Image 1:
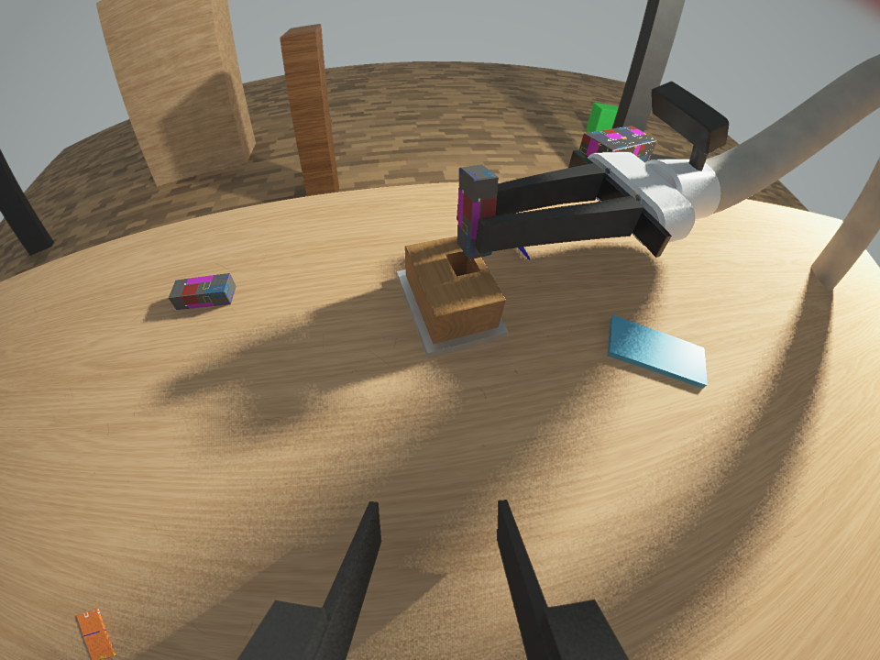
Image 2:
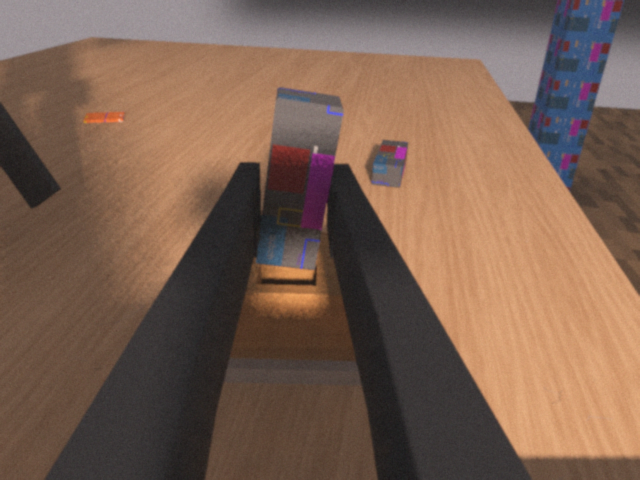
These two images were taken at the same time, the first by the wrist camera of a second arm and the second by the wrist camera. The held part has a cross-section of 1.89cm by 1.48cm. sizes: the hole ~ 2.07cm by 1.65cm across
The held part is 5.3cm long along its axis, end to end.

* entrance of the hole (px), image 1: (462, 262)
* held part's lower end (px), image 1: (473, 249)
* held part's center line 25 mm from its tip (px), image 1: (476, 215)
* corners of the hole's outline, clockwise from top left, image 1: (445, 254), (468, 250), (481, 271), (456, 276)
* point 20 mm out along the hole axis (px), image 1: (466, 239)
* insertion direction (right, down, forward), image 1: [-0.05, 0.58, 0.81]
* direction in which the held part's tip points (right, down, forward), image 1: [0.01, 0.67, 0.74]
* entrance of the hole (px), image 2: (287, 271)
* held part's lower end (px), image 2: (285, 256)
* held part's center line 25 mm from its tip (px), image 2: (295, 187)
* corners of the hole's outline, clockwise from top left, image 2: (260, 259), (316, 260), (316, 285), (255, 284)
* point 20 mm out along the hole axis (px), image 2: (287, 221)
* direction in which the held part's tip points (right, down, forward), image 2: [-0.16, 0.87, 0.47]
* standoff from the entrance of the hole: 10 mm
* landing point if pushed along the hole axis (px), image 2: (285, 281)
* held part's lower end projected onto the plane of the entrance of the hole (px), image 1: (472, 261)
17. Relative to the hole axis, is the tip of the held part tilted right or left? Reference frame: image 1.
right
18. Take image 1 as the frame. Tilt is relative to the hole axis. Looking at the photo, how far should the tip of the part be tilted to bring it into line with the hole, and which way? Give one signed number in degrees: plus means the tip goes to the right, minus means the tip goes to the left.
-4°
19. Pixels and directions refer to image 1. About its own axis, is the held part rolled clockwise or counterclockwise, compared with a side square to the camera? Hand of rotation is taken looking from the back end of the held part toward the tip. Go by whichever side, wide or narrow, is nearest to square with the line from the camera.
counterclockwise
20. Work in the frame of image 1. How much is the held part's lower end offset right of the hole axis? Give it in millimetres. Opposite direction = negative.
6
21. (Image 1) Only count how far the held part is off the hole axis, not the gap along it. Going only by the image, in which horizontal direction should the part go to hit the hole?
Leftward
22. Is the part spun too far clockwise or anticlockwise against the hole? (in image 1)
anticlockwise
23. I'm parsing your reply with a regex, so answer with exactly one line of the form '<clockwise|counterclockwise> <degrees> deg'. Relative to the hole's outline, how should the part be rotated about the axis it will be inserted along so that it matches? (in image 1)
clockwise 2 deg
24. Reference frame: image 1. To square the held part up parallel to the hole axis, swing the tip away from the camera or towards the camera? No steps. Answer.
away
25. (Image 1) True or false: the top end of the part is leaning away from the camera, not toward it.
True
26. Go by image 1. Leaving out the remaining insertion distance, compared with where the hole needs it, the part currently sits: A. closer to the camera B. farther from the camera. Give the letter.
B
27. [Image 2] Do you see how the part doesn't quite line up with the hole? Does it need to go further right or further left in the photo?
It needs to go further right.
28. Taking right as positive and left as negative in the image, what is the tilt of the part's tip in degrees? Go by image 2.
-8°
